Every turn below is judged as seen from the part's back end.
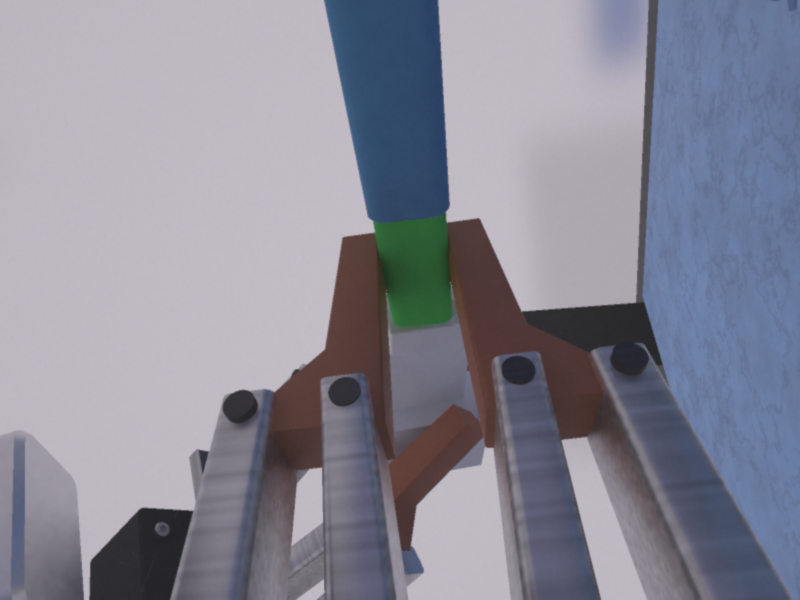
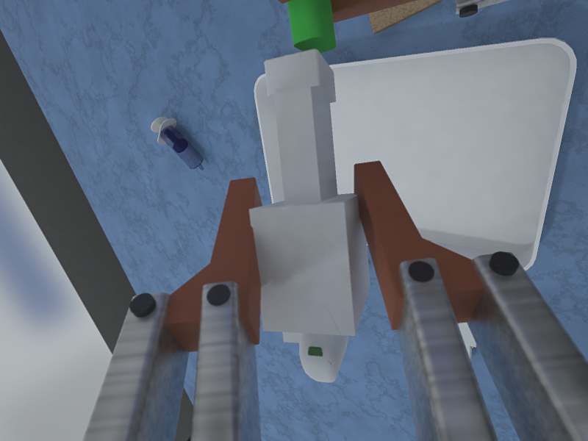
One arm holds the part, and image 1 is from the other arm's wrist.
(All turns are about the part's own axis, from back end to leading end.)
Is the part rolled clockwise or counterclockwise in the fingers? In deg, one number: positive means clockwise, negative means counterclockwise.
-16.4
